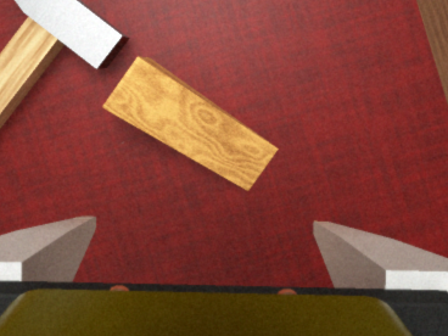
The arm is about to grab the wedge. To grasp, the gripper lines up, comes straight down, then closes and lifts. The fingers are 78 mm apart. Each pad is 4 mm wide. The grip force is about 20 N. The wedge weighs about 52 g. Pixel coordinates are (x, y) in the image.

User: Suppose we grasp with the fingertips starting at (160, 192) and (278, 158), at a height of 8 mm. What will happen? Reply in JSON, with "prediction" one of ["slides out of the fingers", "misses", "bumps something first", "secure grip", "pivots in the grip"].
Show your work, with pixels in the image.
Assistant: Way in: clear.
The fingers overlap it by 5 mm from their tips.
They meet a corner or a slope.
That's too steep for friction to hold.
Answer: {"prediction": "slides out of the fingers"}
